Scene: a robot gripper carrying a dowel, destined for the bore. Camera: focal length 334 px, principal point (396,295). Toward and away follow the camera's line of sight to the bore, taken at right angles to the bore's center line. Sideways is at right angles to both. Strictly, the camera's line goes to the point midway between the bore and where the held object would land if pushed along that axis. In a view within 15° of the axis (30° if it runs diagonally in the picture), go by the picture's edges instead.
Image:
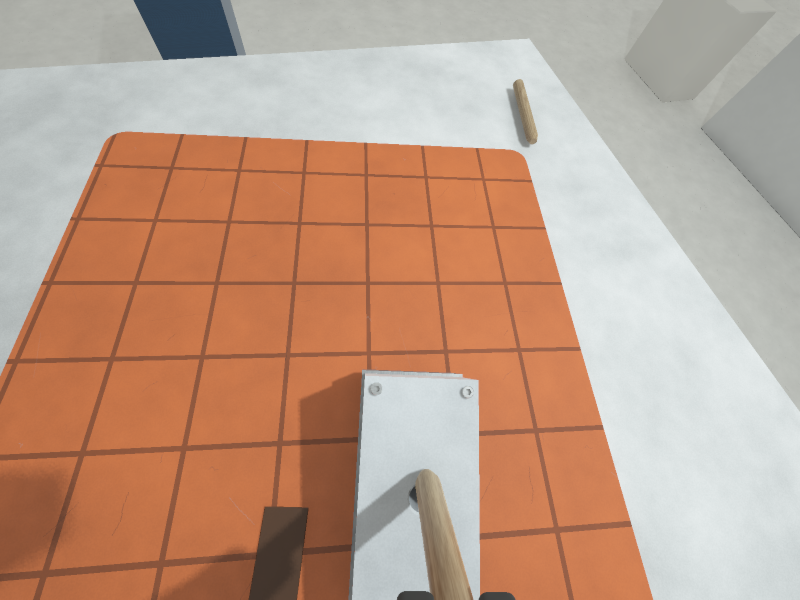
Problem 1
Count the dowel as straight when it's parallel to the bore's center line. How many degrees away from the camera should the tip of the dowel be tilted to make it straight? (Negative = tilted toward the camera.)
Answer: 7°
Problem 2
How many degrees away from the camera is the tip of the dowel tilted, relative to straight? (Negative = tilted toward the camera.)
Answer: -7°
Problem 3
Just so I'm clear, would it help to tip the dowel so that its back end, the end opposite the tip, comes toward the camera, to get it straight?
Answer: Yes
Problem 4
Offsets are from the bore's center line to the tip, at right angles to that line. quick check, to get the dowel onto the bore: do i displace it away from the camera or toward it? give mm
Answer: away from the camera, 7 mm
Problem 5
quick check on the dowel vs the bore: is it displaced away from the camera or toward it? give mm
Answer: toward the camera, 7 mm
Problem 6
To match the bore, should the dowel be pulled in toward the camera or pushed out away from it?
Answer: Pushed out
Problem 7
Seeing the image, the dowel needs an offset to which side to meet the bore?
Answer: The left
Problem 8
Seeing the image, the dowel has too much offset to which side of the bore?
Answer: The right
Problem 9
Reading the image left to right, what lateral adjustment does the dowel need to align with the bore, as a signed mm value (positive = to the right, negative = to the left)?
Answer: -6 mm
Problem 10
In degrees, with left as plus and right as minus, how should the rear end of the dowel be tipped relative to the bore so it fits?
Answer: -8°
